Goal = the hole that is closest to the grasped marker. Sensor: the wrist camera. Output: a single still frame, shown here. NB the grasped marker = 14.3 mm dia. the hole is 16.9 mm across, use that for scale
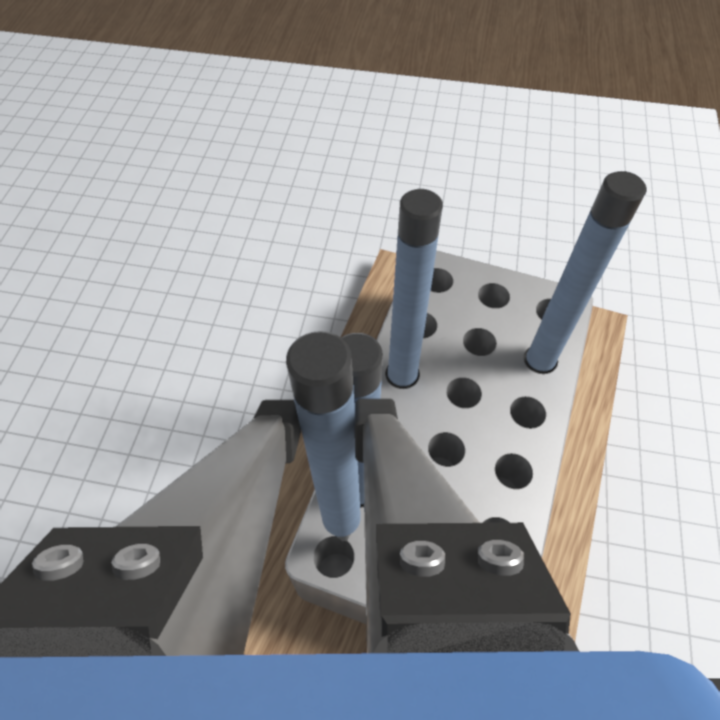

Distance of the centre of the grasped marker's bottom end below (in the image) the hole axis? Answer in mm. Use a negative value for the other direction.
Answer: -6
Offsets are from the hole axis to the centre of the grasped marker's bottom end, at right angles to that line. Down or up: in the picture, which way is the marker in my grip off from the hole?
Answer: up
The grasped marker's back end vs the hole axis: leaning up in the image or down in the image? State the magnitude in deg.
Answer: up, 1 degree
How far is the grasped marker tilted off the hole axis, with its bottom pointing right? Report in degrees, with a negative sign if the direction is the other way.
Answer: 1
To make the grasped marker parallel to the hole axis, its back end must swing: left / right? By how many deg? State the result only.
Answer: right, 1 degree
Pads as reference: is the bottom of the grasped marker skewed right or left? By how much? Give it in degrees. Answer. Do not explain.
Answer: right, 1 degree
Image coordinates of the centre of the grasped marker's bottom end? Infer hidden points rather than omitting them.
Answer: [344, 541]
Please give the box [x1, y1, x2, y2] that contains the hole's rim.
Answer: [313, 536, 354, 578]
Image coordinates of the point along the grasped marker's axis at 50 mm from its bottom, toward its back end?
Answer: [338, 500]
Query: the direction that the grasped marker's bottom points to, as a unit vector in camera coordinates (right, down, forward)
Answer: [0.02, 0.53, 0.85]
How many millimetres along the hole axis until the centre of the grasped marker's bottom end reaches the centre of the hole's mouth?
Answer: Can't tell exactly from nearly end-on: roughly 0 to 9 mm. A look from the side would help.
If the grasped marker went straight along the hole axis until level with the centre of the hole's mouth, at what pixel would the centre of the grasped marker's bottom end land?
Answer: [344, 541]
